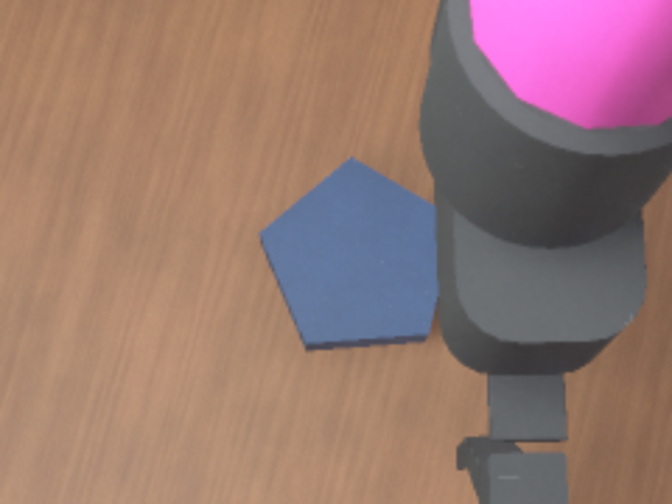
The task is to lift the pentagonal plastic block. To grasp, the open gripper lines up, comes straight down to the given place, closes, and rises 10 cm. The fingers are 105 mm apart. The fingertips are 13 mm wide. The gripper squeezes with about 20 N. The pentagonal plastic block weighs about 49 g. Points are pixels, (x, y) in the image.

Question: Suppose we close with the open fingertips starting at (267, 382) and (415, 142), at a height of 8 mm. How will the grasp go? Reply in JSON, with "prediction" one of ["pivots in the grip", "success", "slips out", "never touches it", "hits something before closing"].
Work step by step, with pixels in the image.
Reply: Way in: clear.
The fingers overlap it by 9 mm from their tips.
Width at the pads: 67 mm
Once gripped, the pads press on it head-on.
Weight: about 49 g
Center of mass: (359, 261), 6 mm horizontally from the middle of where it's gripped
The pads can hold that.
Answer: {"prediction": "success"}
